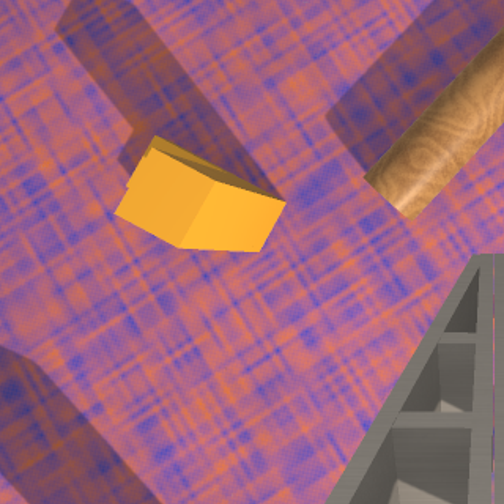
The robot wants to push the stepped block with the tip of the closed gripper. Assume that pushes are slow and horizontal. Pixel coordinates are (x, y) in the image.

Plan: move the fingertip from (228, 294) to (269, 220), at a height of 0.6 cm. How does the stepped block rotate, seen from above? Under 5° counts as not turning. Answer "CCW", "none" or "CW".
CCW
